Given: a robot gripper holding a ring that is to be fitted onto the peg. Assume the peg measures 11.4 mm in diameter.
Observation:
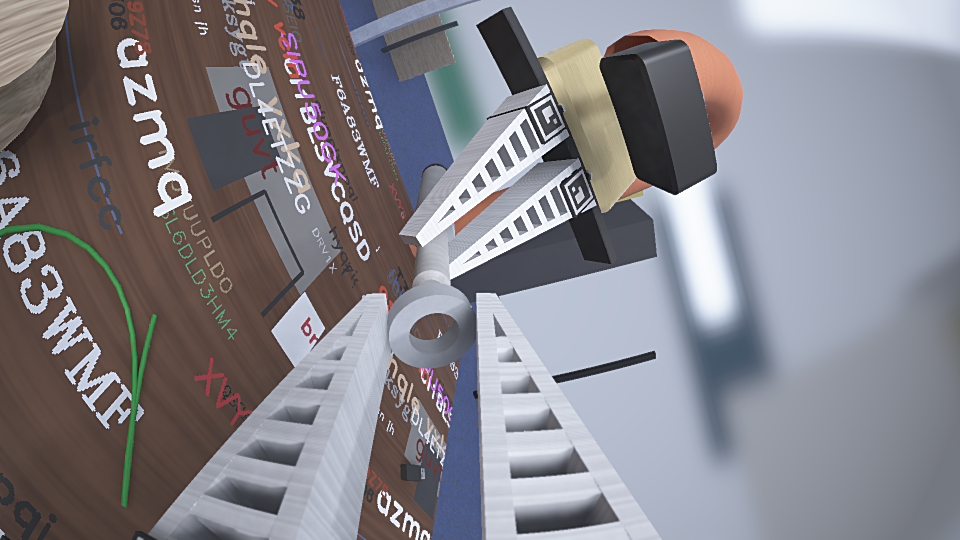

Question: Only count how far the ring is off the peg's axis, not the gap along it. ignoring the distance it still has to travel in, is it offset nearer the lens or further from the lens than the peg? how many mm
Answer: nearer the lens, 3.2 mm
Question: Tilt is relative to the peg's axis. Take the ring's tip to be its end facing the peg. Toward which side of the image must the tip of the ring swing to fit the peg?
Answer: Right
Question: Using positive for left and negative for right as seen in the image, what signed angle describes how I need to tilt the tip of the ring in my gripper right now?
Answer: -11.6°
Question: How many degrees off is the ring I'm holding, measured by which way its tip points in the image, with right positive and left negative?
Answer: -11.6°
